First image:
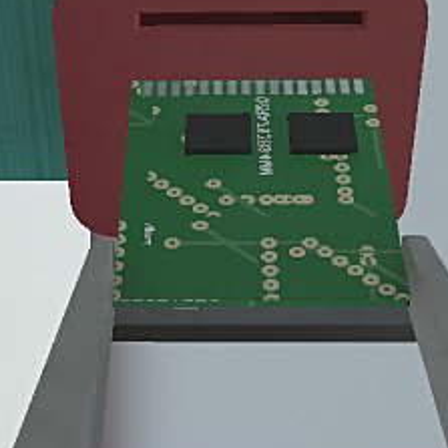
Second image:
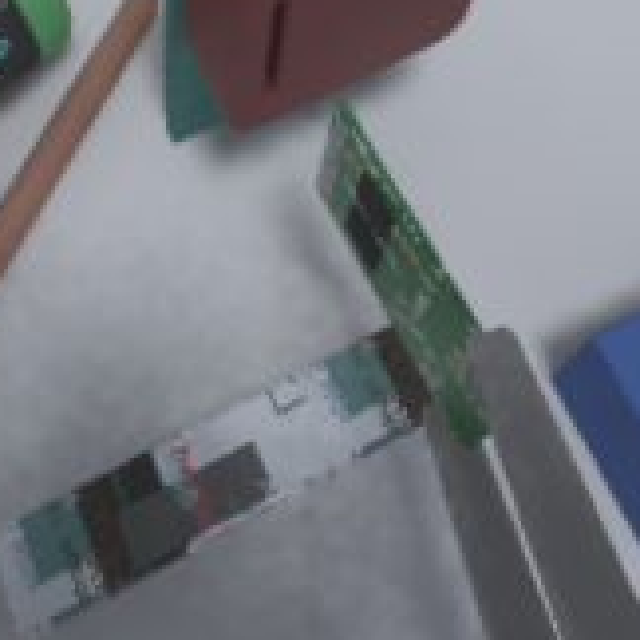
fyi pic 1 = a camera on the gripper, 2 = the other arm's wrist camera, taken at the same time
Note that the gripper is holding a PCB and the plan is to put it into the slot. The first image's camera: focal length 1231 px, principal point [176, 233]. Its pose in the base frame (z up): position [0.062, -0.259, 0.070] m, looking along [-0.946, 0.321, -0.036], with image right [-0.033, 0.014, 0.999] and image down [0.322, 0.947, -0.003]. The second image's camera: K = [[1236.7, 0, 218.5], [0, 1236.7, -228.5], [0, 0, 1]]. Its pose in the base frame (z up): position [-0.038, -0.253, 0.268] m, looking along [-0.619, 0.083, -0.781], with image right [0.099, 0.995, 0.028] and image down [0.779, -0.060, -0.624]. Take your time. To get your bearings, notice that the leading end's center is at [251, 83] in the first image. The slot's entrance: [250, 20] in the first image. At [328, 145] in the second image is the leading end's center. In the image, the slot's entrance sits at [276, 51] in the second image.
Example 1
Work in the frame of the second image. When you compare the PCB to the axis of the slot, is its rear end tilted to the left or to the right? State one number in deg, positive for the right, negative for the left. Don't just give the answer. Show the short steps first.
Leading end at [328, 145]
30 mm back along its center line: [430, 320]
If it were straight, that would be at [428, 322]
The difference has a component of 2.4 px to the right
At about 6.78 px/mm, that's 2.4 / 6.78 = 0.4 mm
Its rear end leans asin(0.4 / 30) = 1° that way, so its leading end points to the left
Answer: 1

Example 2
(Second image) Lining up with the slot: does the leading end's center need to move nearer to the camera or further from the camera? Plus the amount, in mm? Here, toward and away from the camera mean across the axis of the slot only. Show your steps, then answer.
The second image: leading end at [328, 145], slot at [276, 51]
The first image: leading end at [251, 83], slot at [250, 20]
Let g be the gap along the axis, d the offset away from the second image's camera, and s the offset to the right in the second image
s ≈ -0.1 mm
In the second image it looks 16.9 mm out along the axis: 0.93 g + 0.36 d = 16.9
In the first image it looks -0.2 mm across the axis (right is positive): -0.97 d + 0.23 s = -0.2
Solving: g = 18.1 mm, d = 0.2 mm
Answer: Nearer, 0.2 mm

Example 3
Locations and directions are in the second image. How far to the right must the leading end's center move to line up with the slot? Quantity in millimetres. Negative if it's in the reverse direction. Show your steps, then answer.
Leading end at [328, 145], slot at [276, 51]
Gap along the axis ≈ 18.1 mm
Pushed straight in, it lands at [275, 52]
Its miss has a component of 0.5 px to the left
Scale that way ≈ 5.92 px/mm
Offset = 0.5 / 5.92 = 0.1 mm
Answer: 0.1
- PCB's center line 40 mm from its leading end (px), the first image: [259, 268]
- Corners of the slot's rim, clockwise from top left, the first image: [138, 15], [363, 13], [362, 25], [139, 27]
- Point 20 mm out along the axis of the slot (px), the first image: [253, 91]
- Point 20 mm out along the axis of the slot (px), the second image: [334, 155]
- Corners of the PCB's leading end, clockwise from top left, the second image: [334, 102], [343, 98], [322, 182], [314, 186]
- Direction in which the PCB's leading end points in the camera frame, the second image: [-0.46, -0.70, 0.55]
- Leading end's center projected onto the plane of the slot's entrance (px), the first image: [249, 20]
